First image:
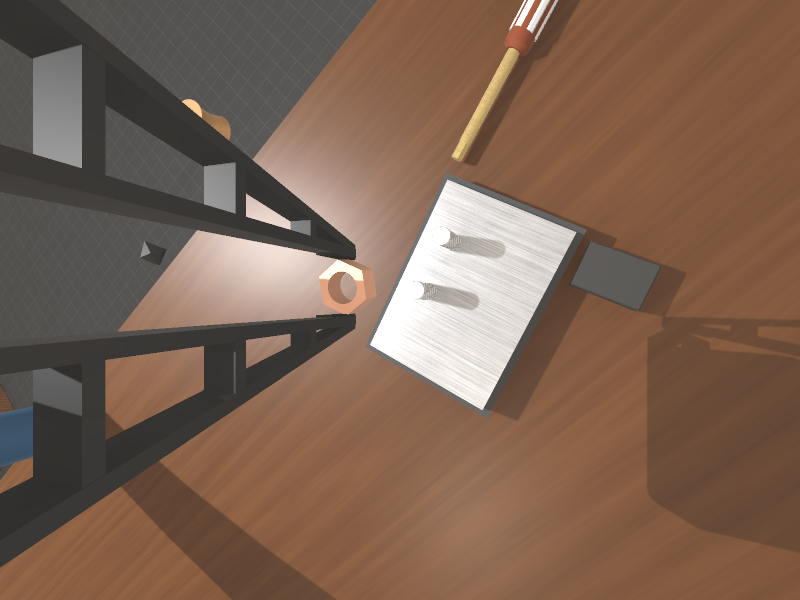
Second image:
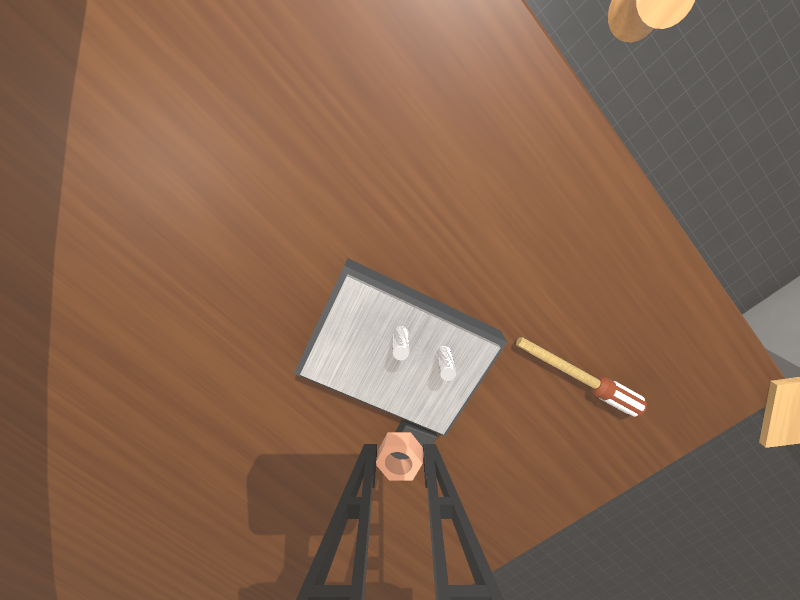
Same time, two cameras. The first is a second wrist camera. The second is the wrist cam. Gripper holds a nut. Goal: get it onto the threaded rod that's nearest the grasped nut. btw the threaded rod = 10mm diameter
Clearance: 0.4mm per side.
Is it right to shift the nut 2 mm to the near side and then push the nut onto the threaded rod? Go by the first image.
Not yet. That move goes the wrong way. Swing the nut's rear end 7.1° toward the top of the picture, pivoting on its leading end. Move the nut 2 mm to the far side. Then slide it straight on.
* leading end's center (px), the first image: [354, 285]
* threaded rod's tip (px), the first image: [415, 290]
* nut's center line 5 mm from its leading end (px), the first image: [347, 286]
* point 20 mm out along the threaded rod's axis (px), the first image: [403, 289]
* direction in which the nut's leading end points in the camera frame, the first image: [0.36, -0.12, 0.93]
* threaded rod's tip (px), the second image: [400, 353]
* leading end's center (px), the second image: [401, 448]
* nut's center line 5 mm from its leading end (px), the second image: [399, 457]
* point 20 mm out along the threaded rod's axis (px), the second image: [401, 371]
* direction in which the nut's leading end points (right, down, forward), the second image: [0.12, -0.33, 0.94]
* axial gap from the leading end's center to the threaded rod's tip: 77 mm
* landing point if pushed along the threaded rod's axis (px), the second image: [400, 355]
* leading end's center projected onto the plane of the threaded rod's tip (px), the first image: [418, 290]
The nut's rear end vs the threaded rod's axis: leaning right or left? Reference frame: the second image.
left
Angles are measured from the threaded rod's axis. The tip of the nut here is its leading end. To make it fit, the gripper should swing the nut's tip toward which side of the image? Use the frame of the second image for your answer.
Left
